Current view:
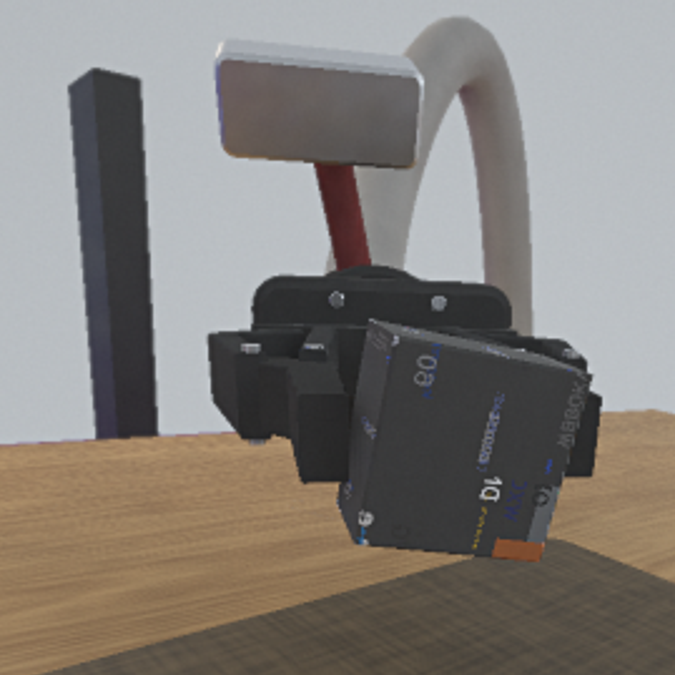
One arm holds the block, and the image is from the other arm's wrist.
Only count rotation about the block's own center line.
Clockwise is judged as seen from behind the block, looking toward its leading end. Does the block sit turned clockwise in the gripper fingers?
No
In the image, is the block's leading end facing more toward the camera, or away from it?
Toward
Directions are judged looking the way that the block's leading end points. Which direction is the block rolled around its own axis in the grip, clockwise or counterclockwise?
Counterclockwise
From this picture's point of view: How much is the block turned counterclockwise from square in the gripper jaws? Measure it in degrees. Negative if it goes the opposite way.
-10
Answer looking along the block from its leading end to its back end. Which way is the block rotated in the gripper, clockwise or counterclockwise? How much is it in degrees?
Clockwise, 10°
